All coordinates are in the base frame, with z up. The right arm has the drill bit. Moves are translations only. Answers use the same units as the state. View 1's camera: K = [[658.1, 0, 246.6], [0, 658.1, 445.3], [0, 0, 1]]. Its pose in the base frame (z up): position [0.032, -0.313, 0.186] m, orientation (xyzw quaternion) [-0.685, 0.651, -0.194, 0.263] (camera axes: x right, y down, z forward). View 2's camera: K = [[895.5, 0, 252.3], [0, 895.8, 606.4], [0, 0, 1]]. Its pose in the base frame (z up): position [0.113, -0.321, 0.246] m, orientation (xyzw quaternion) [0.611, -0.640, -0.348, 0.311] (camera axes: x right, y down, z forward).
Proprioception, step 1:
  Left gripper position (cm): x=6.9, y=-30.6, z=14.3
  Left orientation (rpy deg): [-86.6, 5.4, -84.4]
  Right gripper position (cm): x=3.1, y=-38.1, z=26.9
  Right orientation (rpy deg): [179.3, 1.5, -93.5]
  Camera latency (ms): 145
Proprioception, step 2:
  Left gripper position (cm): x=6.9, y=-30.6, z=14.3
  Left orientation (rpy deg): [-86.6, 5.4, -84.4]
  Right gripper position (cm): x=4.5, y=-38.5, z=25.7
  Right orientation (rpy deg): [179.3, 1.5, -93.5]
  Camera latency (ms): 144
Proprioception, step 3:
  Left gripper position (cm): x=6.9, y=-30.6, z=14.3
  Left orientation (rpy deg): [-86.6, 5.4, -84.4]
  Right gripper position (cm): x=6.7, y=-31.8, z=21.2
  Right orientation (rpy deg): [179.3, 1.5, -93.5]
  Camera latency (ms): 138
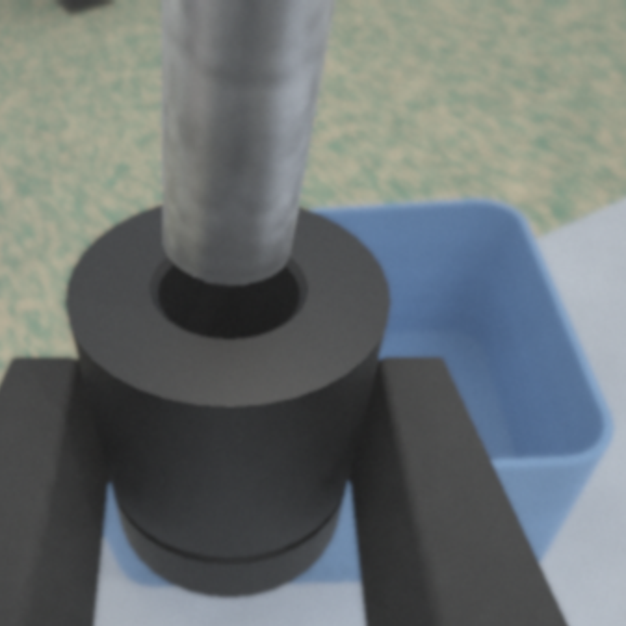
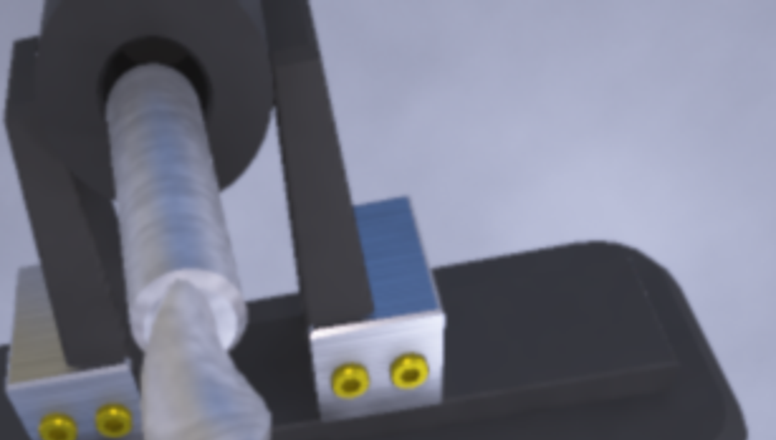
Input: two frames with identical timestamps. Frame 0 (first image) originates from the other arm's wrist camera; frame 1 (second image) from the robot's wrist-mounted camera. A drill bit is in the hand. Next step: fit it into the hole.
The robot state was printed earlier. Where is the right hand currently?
x=6.7, y=-31.8, z=21.2
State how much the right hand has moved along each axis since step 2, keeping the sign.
x=2.2, y=6.7, z=-4.5
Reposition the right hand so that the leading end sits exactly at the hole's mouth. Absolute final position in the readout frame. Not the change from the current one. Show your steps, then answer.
Now at x=6.7, y=-31.8, z=21.2
Move by x=0.0, y=0.0, z=-0.3
x: 6.7 + 0.0 = 6.7
y: -31.8 + 0.0 = -31.8
z: 21.2 - 0.3 = 20.9
Answer: x=6.7, y=-31.8, z=20.9
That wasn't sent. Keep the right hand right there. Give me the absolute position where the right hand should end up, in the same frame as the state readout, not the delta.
x=6.7, y=-31.8, z=21.2
